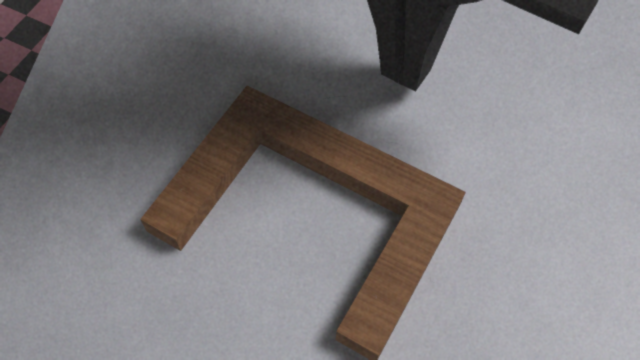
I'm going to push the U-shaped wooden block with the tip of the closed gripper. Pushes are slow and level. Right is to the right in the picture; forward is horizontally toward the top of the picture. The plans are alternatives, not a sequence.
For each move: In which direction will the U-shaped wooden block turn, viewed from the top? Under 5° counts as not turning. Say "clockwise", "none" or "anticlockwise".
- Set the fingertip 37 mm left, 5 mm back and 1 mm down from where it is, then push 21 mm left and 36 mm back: anticlockwise
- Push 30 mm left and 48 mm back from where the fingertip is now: none
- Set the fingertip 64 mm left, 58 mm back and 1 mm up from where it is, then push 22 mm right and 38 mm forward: clockwise
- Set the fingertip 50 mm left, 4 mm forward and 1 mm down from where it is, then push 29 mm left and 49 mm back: anticlockwise
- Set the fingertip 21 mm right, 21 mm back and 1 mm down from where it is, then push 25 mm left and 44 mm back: clockwise
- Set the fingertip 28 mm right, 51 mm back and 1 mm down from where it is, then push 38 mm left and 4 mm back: clockwise
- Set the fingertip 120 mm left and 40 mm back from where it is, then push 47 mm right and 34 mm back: anticlockwise
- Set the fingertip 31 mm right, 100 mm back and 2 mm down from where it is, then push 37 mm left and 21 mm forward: none
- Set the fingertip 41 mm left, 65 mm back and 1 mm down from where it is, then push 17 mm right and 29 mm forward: none
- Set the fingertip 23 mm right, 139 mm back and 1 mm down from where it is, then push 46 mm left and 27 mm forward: clockwise
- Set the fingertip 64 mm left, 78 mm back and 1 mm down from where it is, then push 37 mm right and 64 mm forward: clockwise
